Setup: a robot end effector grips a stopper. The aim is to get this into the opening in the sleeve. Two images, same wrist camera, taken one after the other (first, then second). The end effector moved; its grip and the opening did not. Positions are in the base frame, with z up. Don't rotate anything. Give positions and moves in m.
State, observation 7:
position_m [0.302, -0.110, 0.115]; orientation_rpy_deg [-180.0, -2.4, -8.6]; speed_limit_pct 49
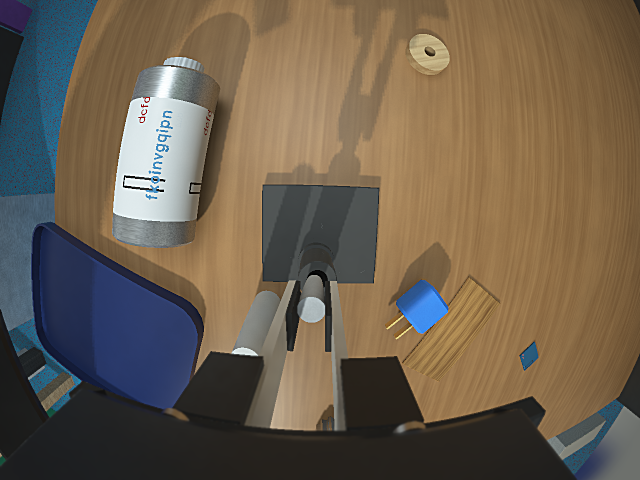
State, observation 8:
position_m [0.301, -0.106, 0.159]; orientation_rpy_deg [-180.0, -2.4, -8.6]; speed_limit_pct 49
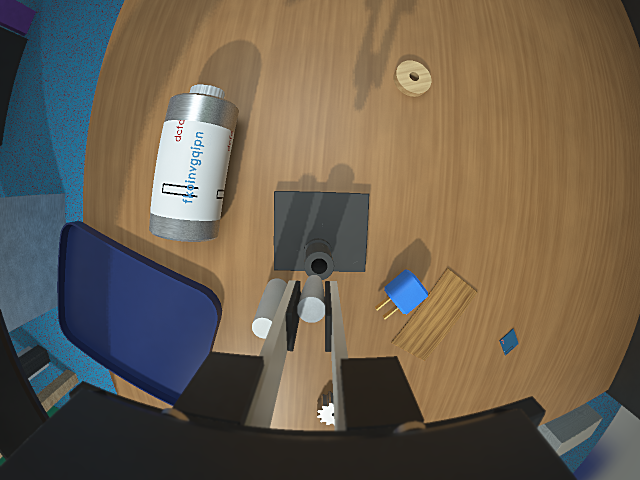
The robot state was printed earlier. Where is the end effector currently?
[0.301, -0.106, 0.159]
